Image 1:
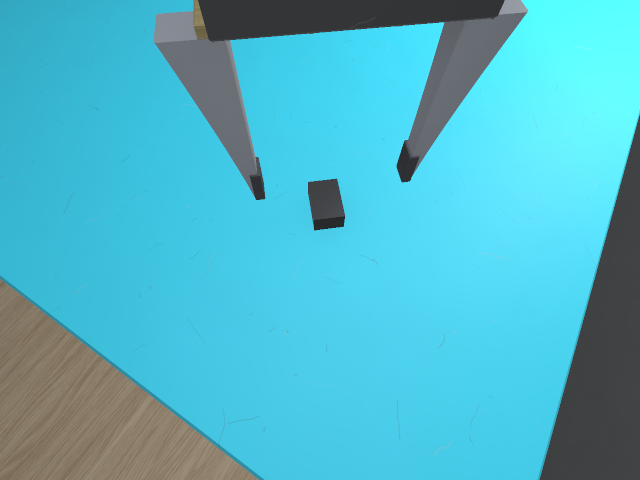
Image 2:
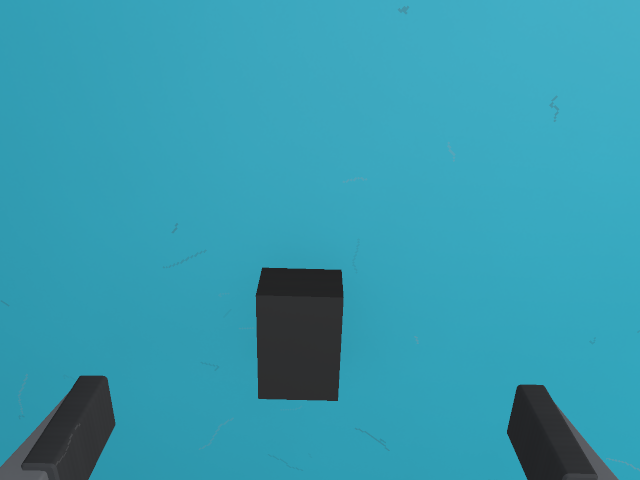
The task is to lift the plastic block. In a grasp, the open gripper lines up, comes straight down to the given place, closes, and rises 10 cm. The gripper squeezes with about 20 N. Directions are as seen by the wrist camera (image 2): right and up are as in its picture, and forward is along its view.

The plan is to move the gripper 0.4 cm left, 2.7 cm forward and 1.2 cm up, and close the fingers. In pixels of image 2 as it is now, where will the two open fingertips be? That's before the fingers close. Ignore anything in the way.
[137, 329] and [464, 336]

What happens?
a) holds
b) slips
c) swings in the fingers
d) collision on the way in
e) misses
a

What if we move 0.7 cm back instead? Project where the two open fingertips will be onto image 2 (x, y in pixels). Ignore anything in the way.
[99, 410] and [522, 419]

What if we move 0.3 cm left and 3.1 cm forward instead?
[144, 368] and [464, 375]

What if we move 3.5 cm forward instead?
[158, 365] and [469, 371]

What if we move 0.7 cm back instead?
[100, 410] and [521, 418]

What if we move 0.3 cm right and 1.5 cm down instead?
[124, 463] and [522, 471]

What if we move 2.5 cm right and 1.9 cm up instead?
[218, 320] and [616, 328]
